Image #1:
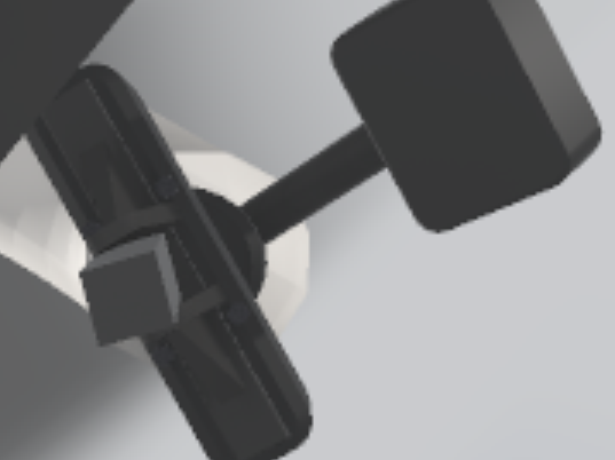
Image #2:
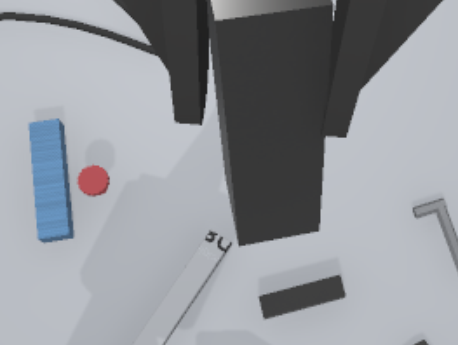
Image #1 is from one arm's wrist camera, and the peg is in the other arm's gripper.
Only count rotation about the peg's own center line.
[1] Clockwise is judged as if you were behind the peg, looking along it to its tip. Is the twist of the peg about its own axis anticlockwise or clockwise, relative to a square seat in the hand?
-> Anticlockwise
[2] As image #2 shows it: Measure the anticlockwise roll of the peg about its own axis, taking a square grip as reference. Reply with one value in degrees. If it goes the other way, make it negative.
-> 15
